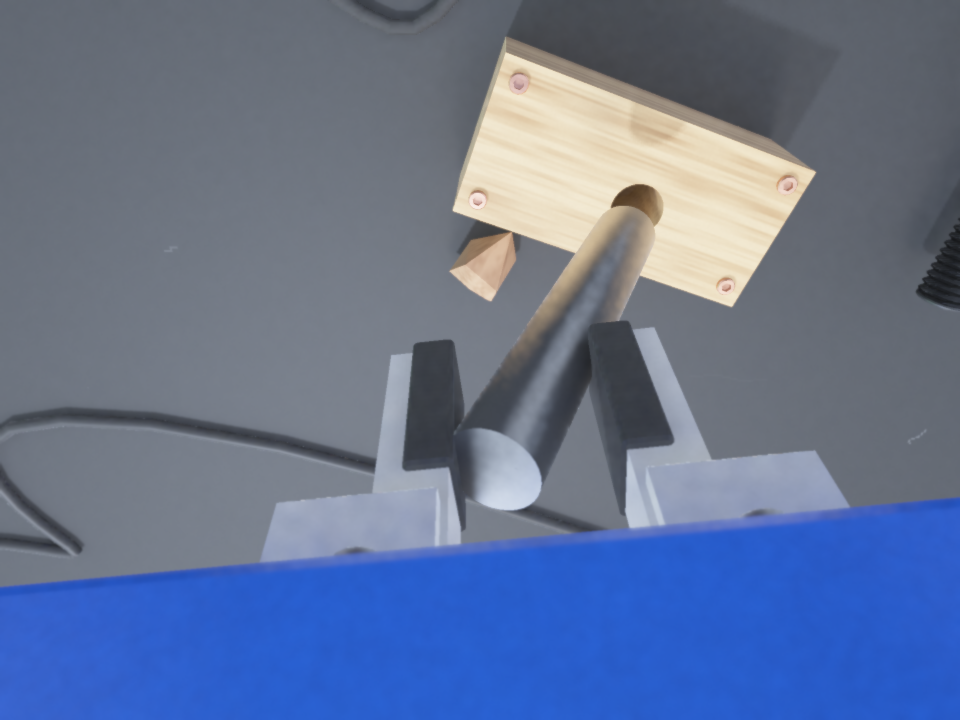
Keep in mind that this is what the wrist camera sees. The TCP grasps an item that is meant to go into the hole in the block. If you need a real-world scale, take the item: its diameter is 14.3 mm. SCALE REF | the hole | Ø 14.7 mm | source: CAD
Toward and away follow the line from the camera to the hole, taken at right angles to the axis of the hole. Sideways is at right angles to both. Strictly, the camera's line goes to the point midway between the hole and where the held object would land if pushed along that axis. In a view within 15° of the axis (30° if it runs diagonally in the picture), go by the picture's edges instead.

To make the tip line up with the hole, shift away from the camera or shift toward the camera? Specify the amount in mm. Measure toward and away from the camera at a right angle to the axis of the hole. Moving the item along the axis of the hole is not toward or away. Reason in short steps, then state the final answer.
Tip at [624, 235], hole at [636, 210]
Gap along the axis ≈ 29.3 mm
Pushed straight in, it lands at [608, 195]
Its miss has a component of 25.7 px toward the camera
Scale that way ≈ 3.42 px/mm
Offset = 25.7 / 3.42 = 7.5 mm
Answer: 7.5 mm away
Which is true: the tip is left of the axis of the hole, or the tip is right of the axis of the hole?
Left
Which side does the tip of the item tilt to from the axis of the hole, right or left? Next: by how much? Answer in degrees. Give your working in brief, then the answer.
Tip at [624, 235]
50 mm back along its center line: [564, 340]
If it were straight, that would be at [668, 342]
The difference has a component of 93.7 px left
At about 5.81 px/mm, that's 93.7 / 5.81 = 16.1 mm
Its rear end leans asin(16.1 / 50) = 19° that way, so its tip points right
Answer: 19° right
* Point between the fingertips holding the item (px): [523, 366]
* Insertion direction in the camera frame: [0.03, -0.53, 0.85]
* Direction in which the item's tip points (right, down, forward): [0.38, -0.52, 0.76]
